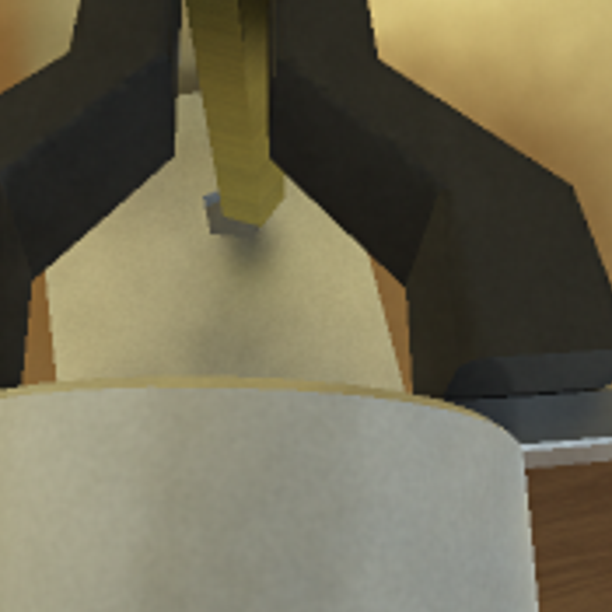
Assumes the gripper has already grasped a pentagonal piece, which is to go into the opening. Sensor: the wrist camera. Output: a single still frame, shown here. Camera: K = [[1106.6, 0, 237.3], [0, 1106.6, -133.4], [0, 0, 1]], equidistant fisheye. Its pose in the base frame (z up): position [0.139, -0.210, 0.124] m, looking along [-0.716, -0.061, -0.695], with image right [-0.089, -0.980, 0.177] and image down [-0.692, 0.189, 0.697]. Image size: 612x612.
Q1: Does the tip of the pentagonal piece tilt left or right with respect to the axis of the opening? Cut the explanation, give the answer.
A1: Right
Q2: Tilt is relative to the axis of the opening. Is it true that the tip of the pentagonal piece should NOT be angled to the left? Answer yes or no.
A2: no
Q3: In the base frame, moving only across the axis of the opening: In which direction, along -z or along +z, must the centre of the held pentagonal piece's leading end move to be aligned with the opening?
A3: -z
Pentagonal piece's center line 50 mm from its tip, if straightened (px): (255, 35)
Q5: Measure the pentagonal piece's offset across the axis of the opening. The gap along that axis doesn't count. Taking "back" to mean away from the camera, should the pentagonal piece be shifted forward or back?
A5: back
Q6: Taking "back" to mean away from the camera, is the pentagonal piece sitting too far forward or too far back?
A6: too far forward
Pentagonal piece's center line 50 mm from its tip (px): (233, 52)
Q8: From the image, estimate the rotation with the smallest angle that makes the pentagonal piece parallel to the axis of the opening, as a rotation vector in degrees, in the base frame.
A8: [0, 3, -4]
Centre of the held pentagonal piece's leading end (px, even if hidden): (251, 199)
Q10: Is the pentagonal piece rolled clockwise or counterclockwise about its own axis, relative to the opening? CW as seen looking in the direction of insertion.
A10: Clockwise
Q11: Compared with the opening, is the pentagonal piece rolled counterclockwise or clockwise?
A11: Clockwise
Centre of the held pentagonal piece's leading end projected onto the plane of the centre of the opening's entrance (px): (250, 219)
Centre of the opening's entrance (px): (235, 210)
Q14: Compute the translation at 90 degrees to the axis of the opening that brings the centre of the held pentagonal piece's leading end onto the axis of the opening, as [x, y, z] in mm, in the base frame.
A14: [0.2, 2.4, -2.4]
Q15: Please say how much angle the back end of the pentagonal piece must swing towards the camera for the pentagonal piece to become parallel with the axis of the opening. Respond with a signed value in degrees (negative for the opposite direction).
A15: -3
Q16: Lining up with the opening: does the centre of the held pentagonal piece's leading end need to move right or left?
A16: Left
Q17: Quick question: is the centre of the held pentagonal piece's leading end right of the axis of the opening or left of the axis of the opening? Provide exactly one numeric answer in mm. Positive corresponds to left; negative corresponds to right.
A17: -2.8
